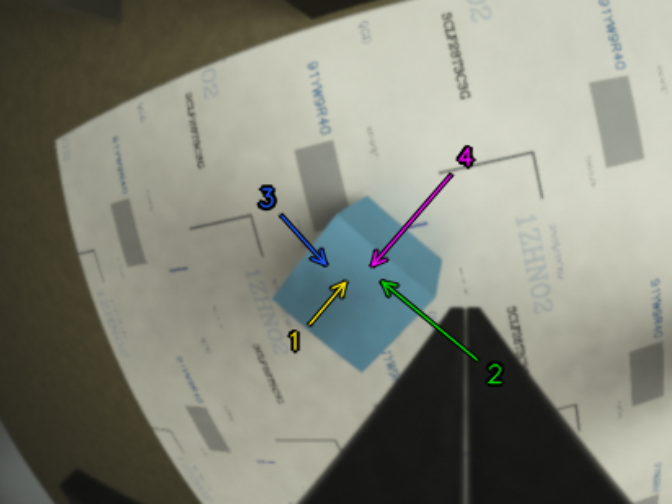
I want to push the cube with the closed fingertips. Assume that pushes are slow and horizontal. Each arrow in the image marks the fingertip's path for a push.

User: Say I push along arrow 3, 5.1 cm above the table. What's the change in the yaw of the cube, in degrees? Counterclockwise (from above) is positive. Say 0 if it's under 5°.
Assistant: 0
